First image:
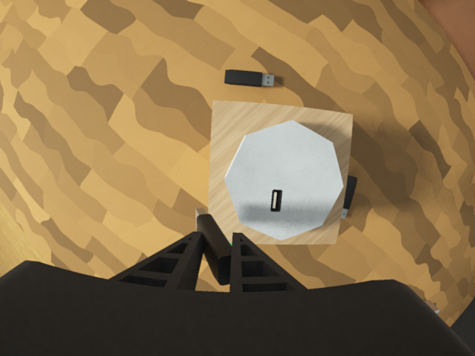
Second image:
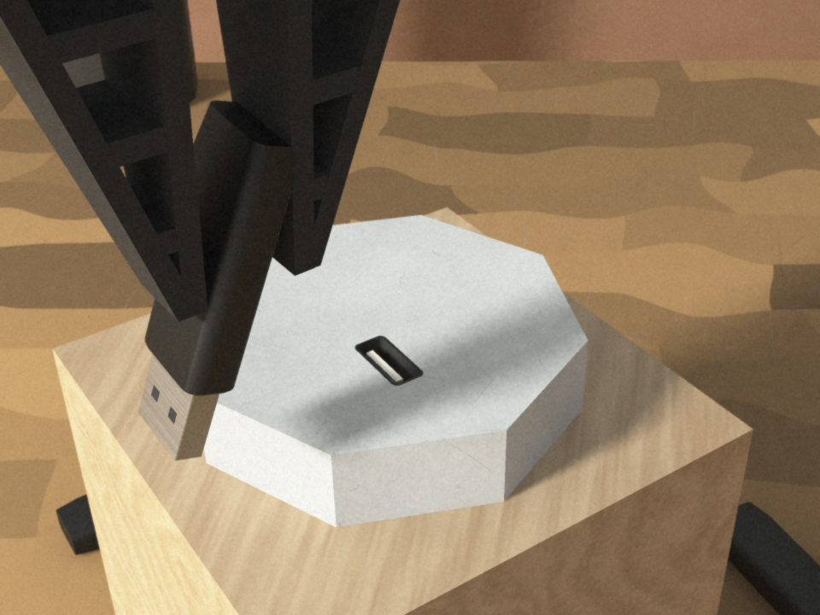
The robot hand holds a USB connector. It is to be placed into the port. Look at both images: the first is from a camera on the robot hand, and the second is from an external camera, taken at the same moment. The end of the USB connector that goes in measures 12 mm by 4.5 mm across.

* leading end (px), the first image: (199, 218)
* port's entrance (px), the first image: (276, 200)
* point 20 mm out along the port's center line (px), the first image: (283, 211)
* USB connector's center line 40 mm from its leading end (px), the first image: (220, 257)
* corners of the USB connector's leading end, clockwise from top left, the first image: (195, 208), (203, 207), (204, 227), (196, 228)
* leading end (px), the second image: (169, 435)
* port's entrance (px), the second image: (388, 360)
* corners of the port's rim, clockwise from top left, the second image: (355, 346), (381, 336), (422, 373), (396, 385)
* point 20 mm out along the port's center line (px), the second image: (385, 261)
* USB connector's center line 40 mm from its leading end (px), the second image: (236, 186)
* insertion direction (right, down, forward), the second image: [0.02, 0.82, 0.58]
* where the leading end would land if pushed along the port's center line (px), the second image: (179, 491)
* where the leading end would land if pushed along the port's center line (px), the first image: (202, 211)

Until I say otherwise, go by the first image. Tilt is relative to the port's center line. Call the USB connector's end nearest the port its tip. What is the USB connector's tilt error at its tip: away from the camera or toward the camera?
The tip is off by 5° toward the camera.

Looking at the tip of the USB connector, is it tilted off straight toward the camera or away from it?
Toward

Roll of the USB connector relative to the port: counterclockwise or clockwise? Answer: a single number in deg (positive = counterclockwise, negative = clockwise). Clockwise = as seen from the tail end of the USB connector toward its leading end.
3

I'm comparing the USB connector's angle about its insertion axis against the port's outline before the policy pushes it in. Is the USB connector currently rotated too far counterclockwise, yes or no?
Yes.

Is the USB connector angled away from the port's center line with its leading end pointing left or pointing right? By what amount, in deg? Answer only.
left, 20°

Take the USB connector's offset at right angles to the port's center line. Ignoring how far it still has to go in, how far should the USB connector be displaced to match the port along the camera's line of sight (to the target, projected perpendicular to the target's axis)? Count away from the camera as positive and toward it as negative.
-4.9 mm

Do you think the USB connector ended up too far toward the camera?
No
